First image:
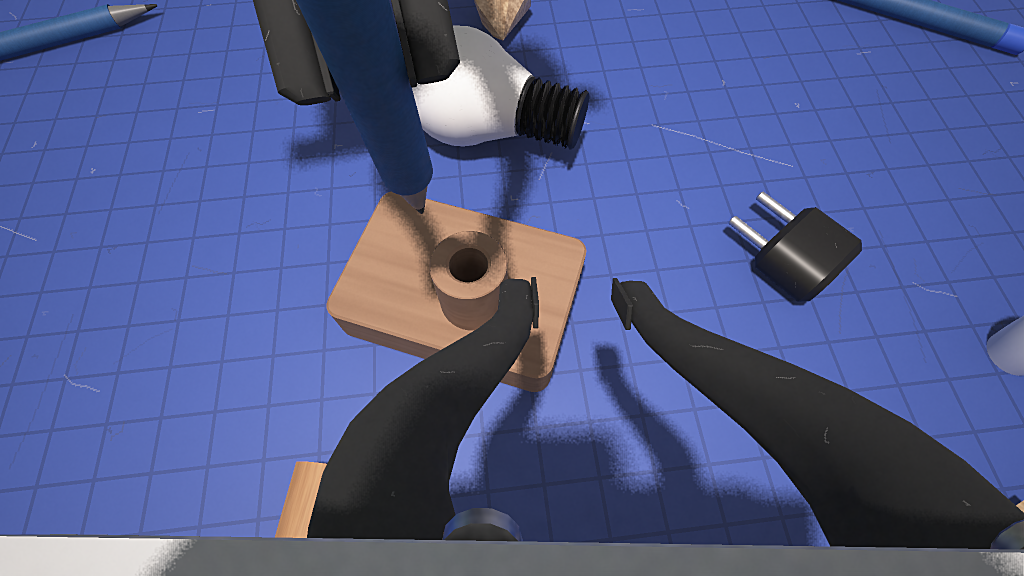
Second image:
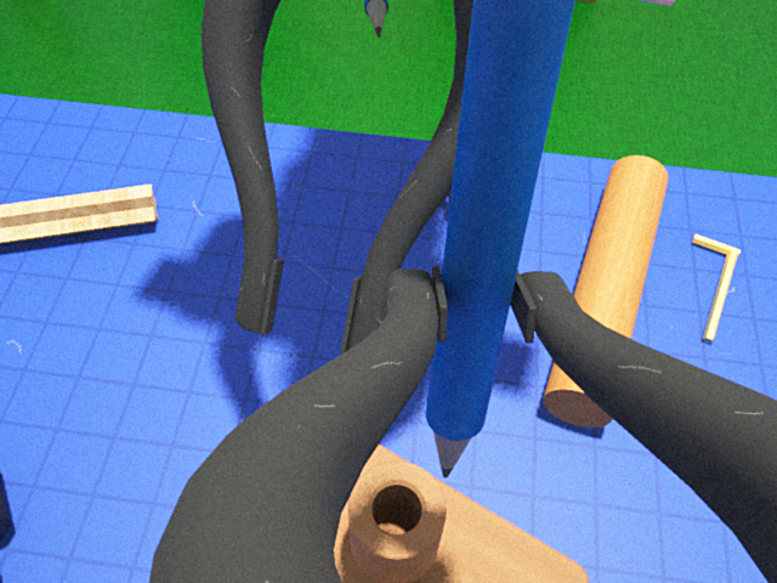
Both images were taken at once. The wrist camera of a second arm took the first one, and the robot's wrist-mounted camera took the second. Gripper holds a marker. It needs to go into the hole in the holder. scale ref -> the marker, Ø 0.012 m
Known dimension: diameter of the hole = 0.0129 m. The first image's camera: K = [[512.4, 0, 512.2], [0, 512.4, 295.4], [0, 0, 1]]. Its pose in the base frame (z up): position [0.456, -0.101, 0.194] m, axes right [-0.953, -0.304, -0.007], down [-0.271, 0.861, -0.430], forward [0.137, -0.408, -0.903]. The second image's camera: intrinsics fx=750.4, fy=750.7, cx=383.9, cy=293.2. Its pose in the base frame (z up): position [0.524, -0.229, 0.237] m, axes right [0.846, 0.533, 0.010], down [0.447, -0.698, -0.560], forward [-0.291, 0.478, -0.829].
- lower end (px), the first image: (421, 211)
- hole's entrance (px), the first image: (468, 263)
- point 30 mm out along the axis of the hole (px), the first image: (458, 209)
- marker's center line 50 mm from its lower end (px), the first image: (379, 97)
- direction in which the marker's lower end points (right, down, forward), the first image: [-0.02, 0.25, 0.97]
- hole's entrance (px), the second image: (397, 507)
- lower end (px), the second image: (445, 475)
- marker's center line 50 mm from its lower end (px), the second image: (470, 322)
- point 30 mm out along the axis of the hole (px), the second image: (400, 464)
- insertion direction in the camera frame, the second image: [-0.01, 0.56, 0.83]
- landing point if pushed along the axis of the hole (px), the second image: (436, 517)
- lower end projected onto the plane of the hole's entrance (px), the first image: (436, 264)
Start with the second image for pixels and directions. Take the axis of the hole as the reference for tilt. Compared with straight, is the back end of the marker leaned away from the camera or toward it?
Away from the camera
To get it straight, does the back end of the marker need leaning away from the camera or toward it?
Toward the camera
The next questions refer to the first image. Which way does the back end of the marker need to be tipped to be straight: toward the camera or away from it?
The back end needs to be tipped away from the camera.
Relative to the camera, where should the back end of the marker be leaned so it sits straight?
Away from the camera
